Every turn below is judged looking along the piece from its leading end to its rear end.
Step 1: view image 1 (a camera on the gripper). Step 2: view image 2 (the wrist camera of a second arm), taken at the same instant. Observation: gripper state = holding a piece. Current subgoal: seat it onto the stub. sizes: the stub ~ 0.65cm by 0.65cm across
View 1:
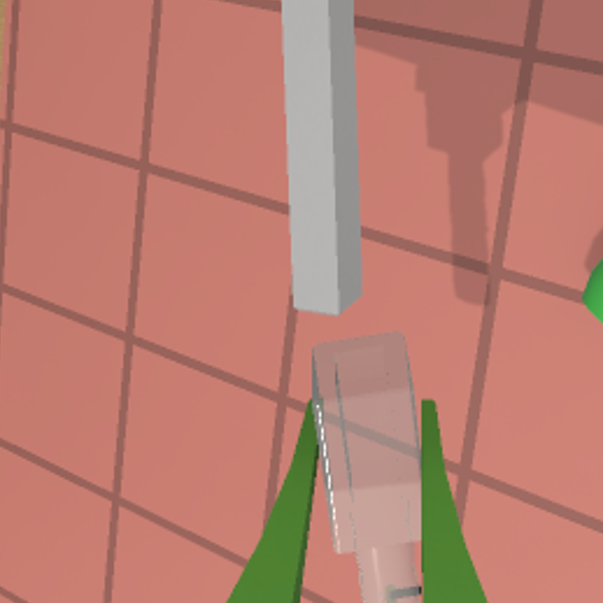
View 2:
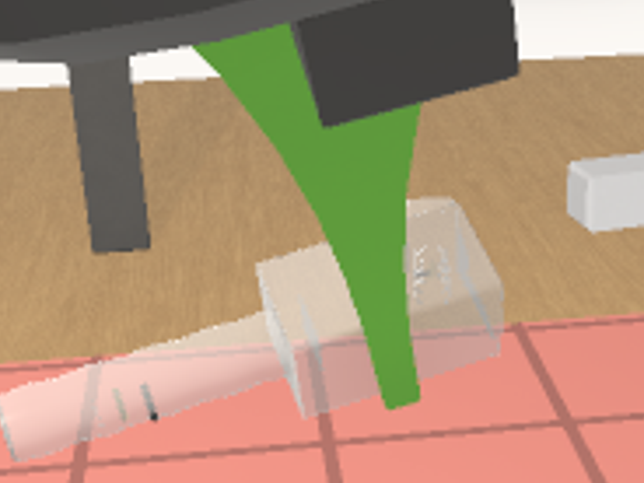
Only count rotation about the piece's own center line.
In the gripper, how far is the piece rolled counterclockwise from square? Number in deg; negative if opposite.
+6

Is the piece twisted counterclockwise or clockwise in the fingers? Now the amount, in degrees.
6 degrees counterclockwise

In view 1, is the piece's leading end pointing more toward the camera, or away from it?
Toward
